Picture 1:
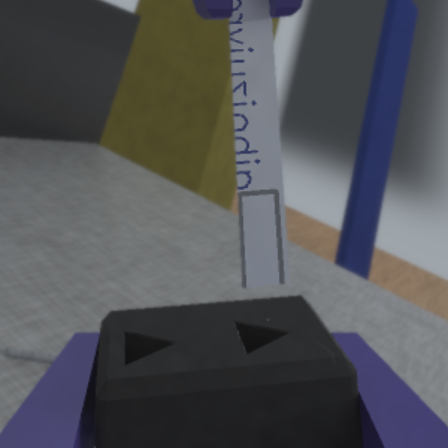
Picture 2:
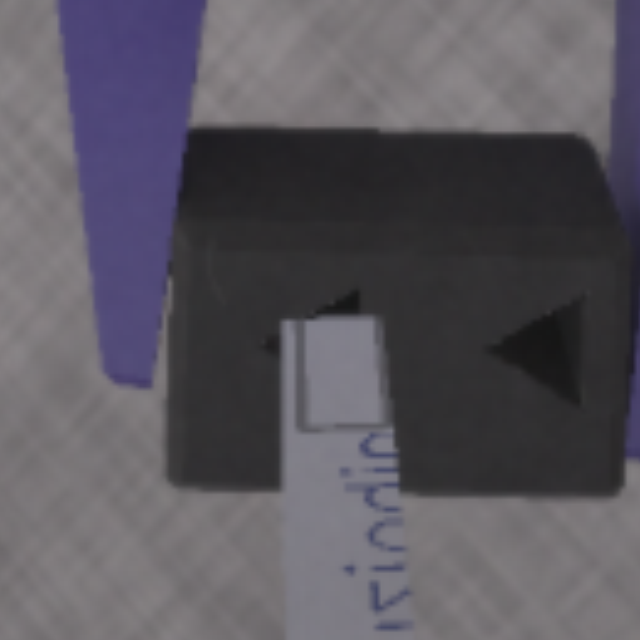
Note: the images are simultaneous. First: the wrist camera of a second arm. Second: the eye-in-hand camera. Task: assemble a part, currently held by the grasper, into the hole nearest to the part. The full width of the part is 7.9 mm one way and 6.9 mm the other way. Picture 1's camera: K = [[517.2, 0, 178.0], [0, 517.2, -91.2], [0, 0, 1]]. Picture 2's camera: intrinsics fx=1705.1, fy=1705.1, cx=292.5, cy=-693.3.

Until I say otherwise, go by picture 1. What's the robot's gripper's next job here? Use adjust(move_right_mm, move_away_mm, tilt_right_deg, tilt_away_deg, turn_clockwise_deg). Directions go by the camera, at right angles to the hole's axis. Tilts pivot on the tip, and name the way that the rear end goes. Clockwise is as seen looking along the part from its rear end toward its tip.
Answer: adjust(-1.3, 6.4, 0, 0, -27)
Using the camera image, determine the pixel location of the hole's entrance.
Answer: x=256, y=334
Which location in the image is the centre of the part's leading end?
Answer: x=261, y=279
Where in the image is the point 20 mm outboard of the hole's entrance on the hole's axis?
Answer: x=249, y=204
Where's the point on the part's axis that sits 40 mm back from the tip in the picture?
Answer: x=247, y=28
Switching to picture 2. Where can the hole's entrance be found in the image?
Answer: x=325, y=345
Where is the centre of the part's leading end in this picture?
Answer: x=333, y=346
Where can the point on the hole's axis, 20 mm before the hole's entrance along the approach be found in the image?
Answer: x=332, y=507
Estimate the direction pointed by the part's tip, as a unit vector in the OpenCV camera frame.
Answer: [-0.01, 0.00, 1.00]
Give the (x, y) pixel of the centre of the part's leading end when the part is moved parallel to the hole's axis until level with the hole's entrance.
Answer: x=329, y=271
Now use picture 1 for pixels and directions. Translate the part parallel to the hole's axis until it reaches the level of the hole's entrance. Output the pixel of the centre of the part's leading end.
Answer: x=266, y=357
